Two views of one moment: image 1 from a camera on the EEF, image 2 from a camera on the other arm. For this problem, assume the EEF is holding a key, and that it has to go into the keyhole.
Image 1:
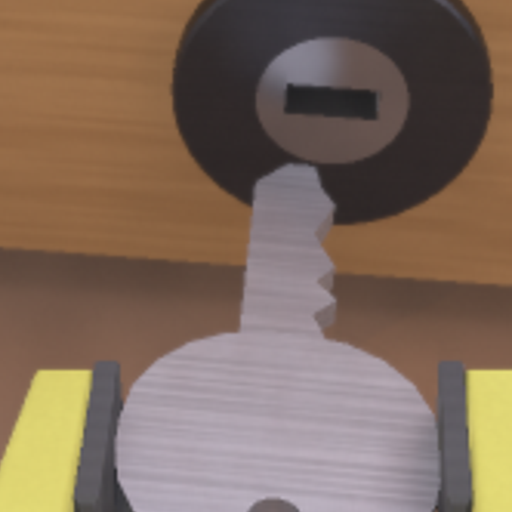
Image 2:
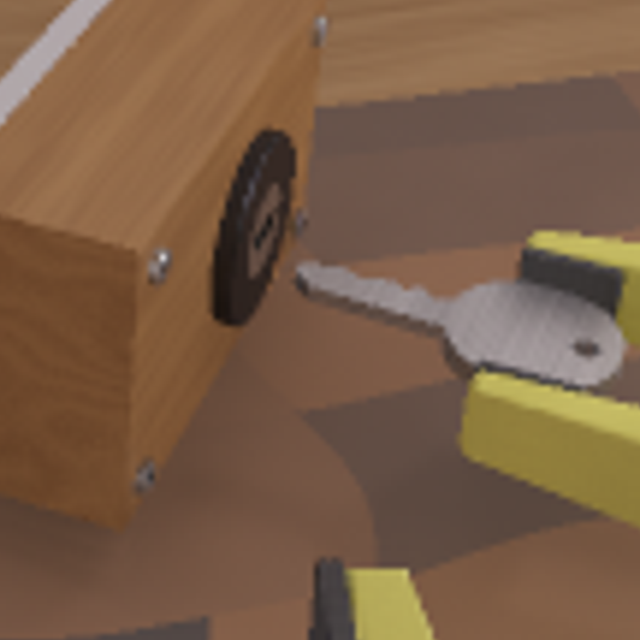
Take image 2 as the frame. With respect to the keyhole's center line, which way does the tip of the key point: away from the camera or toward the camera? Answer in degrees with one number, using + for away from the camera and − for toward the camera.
0

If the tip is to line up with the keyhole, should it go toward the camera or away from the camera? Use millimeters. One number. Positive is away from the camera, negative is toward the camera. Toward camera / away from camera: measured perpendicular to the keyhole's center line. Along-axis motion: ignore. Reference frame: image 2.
-0.3

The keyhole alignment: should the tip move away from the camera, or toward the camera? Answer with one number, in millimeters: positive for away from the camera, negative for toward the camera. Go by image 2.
-0.3

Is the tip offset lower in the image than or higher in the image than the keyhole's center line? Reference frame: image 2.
lower

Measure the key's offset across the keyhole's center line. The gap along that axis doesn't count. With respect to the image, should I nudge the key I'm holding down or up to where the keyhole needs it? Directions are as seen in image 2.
up

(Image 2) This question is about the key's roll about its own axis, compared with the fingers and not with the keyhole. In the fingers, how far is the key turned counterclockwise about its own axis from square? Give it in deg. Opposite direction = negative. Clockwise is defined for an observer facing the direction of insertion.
-6

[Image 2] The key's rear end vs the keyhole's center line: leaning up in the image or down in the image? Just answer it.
down
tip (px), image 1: (300, 176)
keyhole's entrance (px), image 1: (332, 101)
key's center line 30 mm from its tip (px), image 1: (281, 421)
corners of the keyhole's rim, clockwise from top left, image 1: (286, 83), (381, 90), (377, 120), (283, 112)
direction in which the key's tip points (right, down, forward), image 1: [0.03, -0.58, 0.81]
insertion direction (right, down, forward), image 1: [0.00, -0.56, 0.83]
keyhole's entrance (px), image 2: (264, 231)
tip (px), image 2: (297, 273)
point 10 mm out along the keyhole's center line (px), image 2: (331, 248)
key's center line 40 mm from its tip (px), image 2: (574, 356)
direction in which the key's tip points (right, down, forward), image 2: [-0.91, -0.28, 0.32]
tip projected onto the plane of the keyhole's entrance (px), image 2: (256, 262)
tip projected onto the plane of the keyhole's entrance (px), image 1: (302, 135)

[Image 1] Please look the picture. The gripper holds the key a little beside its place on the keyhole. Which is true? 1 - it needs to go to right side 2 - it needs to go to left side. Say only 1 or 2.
1

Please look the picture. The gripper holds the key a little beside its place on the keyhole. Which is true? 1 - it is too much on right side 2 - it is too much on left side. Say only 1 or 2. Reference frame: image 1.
2
